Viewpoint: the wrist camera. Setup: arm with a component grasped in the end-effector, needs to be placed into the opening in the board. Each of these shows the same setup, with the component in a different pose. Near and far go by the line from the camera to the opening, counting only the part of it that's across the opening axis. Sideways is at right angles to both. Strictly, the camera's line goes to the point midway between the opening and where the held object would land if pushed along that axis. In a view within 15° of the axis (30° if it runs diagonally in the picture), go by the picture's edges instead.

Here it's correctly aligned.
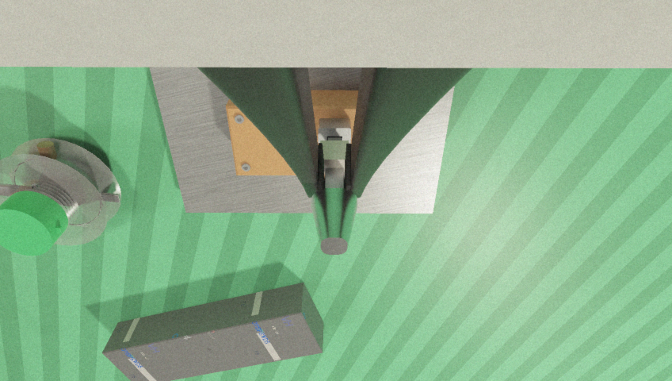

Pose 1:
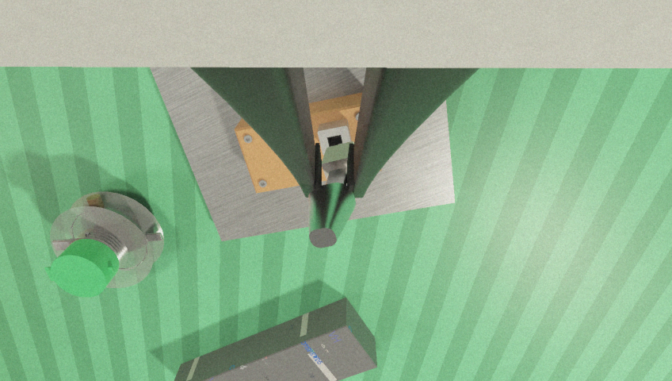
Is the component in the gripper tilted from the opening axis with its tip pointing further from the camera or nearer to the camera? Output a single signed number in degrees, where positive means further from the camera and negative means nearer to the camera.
-2

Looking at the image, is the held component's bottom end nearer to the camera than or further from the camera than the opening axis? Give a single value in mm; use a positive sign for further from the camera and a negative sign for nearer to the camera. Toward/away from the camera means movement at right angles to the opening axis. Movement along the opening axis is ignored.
-1.9

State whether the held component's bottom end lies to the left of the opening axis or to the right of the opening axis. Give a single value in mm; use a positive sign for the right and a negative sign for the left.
4.7

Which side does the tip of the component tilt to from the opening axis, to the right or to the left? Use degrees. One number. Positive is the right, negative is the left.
6

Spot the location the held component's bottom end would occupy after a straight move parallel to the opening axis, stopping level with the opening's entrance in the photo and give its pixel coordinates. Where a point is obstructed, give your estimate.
(345, 137)

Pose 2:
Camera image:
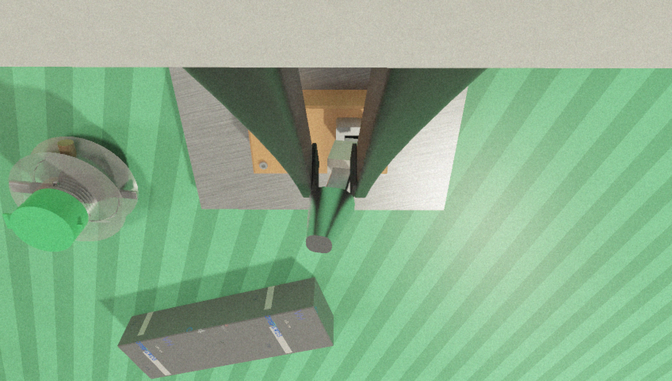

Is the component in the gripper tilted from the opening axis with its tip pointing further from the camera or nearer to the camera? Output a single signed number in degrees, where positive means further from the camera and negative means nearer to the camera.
2

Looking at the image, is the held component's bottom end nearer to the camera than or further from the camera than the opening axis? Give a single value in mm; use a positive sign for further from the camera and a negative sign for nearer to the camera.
-1.4

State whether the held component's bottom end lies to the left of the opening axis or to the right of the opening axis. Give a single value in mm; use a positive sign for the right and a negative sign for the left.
-0.1

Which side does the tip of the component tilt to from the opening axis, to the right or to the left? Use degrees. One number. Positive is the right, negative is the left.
10

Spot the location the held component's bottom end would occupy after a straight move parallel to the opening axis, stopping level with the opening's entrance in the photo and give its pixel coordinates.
(351, 137)

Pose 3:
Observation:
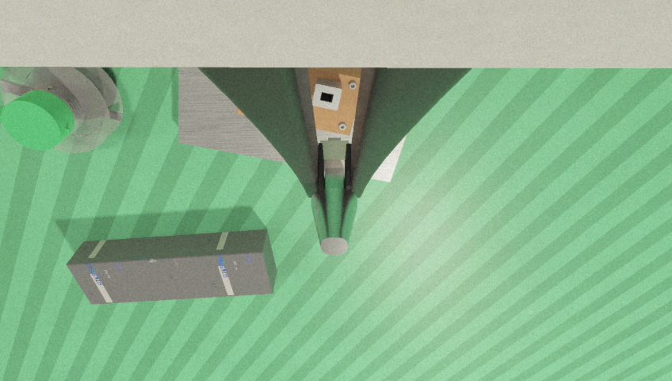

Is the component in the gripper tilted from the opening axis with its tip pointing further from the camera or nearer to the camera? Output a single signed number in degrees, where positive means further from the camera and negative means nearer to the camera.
0

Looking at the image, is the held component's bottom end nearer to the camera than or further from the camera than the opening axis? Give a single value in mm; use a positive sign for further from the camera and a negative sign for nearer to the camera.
0.6

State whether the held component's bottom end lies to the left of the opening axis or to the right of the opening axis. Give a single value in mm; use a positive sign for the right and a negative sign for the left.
4.1

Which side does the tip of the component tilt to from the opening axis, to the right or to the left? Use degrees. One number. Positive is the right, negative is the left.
0

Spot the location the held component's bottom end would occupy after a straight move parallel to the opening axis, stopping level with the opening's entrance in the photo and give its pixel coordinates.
(334, 98)

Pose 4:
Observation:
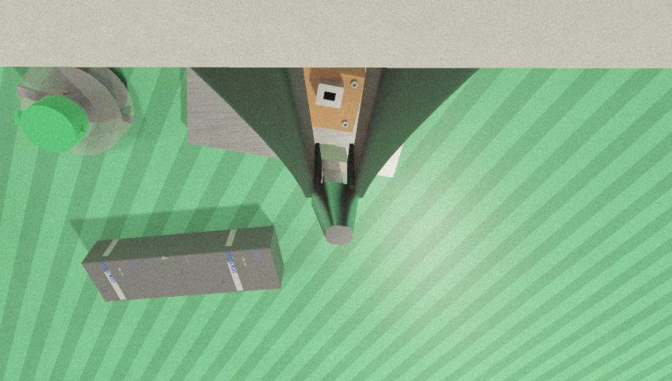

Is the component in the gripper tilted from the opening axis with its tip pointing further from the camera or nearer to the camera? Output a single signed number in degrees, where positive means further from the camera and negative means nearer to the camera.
6

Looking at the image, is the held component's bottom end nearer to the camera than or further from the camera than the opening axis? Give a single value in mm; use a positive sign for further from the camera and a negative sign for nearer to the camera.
1.2

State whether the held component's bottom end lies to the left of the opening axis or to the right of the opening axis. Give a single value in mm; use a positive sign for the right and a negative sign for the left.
0.2

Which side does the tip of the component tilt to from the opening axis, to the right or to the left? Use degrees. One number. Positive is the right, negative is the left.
-3

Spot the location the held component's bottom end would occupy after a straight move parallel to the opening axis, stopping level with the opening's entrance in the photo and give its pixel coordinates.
(329, 98)

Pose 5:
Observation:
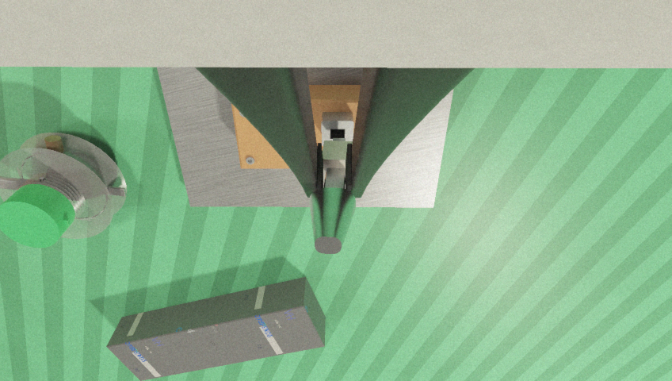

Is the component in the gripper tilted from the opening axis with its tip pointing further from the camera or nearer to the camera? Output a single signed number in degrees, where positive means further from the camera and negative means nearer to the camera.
0

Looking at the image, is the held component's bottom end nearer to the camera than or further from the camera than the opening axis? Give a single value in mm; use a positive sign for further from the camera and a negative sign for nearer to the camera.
1.1

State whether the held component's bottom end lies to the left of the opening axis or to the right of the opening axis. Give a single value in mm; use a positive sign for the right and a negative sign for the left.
0.8

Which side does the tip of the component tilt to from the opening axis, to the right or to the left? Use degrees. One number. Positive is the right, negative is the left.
3

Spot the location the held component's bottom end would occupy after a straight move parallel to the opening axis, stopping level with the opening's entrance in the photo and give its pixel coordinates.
(339, 136)

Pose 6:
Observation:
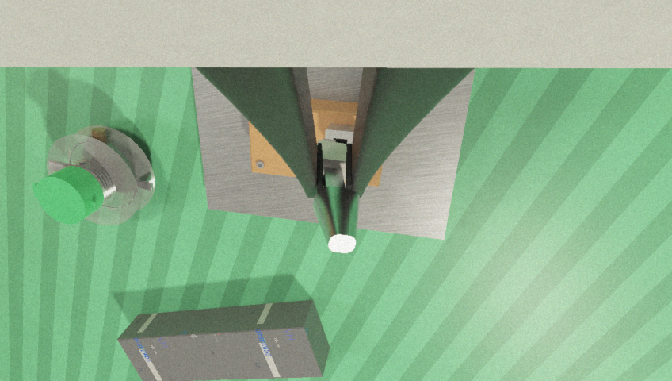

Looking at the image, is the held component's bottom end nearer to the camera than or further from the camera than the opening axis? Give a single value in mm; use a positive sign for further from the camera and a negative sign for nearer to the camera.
-1.4

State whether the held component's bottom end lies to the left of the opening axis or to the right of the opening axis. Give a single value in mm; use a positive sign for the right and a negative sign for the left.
-4.6

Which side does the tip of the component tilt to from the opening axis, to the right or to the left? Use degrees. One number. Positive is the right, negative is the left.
-16

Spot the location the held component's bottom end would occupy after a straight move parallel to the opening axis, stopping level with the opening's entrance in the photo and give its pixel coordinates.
(332, 136)

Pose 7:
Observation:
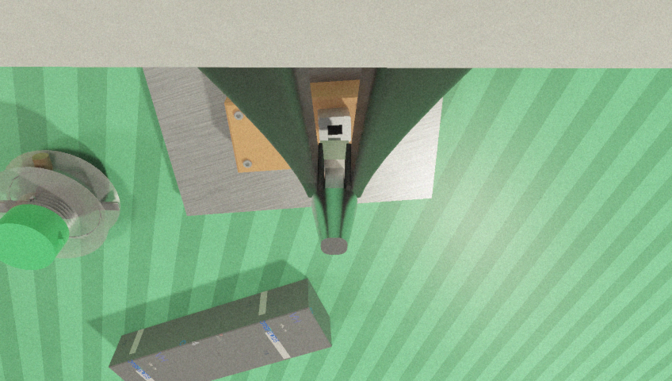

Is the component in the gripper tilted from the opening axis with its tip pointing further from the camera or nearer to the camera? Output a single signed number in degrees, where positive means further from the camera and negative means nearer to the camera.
0

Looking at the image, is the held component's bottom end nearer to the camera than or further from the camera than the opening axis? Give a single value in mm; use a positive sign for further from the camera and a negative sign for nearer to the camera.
2.6

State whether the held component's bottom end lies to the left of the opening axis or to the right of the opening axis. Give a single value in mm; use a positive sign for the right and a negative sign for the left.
-0.9

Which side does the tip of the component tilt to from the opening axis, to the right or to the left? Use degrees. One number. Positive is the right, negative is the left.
4

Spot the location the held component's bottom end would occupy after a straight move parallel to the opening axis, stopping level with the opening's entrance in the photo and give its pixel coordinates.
(333, 135)
